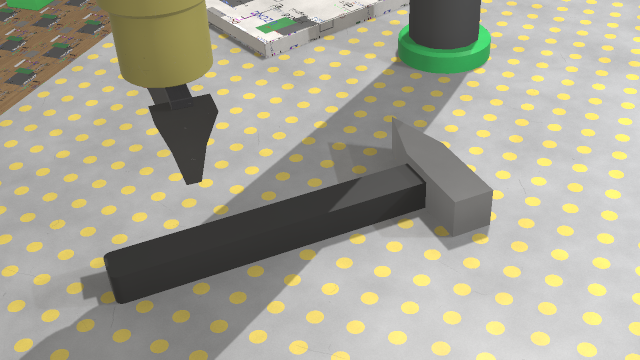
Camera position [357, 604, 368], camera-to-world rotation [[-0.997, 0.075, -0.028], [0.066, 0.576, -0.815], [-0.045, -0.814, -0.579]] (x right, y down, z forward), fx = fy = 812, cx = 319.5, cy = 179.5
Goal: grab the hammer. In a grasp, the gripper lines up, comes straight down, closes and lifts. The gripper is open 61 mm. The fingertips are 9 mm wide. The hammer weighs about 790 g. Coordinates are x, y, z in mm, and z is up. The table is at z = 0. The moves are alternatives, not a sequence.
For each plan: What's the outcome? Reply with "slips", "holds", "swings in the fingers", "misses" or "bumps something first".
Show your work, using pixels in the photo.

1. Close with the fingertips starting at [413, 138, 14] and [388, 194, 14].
Open fingertips: [221, 213] and [256, 262]
Their height above the table: 14 mm
Way in: clear.
The fingers overlap it by 9 mm from their tips.
Width at the pads: 27 mm
Once gripped, the pads press on it about 5° from head-on.
Weight: about 790 g
Center of mass: [419, 183], 141 mm horizontally from the middle of where it's gripped
That's more twist than the pads can resist.
Answer: swings in the fingers

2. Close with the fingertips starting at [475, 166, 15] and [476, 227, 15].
Open fingertips: [130, 244] and [115, 306]
Their height above the table: 15 mm
Way in: clear.
The fingers overlap it by 8 mm from their tips.
Width at the pads: 30 mm
Once gripped, the pads press on it about 10° from head-on.
Weight: about 790 g
Center of mass: [419, 183], 221 mm horizontally from the middle of where it's gripped
That's more twist than the pads can resist.
Answer: swings in the fingers
